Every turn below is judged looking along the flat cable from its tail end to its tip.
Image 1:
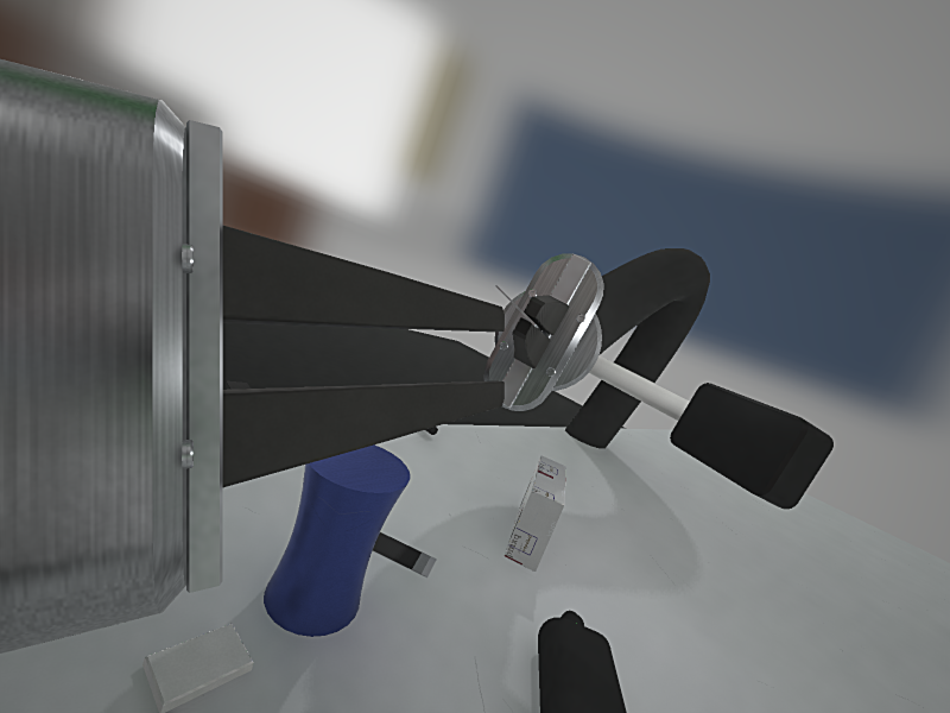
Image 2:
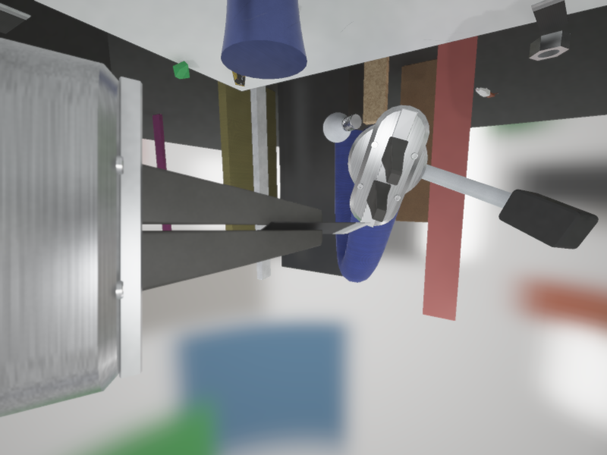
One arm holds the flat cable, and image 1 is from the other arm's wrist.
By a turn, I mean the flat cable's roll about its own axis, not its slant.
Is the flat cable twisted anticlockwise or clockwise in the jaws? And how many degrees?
Anticlockwise, 17°

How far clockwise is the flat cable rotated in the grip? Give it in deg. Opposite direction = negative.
-17
